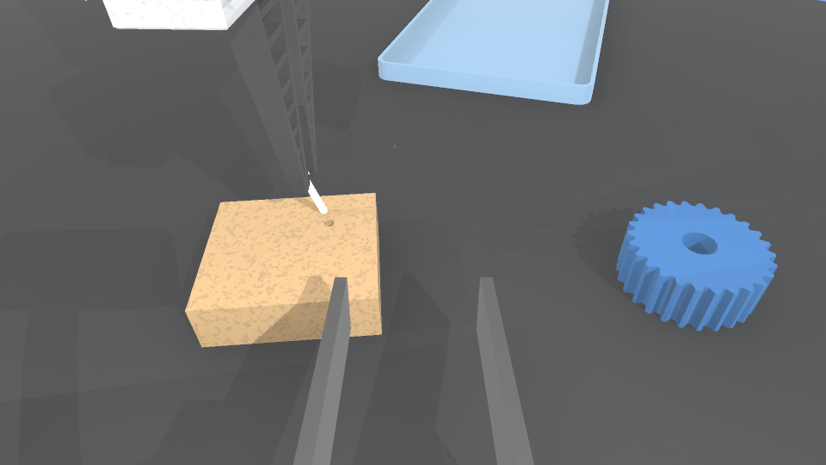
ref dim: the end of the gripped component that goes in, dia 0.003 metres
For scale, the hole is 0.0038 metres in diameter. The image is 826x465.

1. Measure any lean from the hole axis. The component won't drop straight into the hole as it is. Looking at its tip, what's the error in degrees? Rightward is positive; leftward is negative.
+13°
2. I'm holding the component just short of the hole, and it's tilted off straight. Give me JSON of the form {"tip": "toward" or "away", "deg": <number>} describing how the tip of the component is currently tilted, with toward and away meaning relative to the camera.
{"tip": "away", "deg": 16}
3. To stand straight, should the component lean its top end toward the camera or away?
away
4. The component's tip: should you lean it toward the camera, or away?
toward
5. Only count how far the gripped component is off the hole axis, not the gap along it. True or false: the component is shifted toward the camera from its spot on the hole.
False
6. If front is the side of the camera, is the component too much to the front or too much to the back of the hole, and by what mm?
Too much to the back, 7 mm.
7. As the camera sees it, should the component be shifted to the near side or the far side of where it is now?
the near side
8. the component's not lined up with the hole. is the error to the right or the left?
to the left
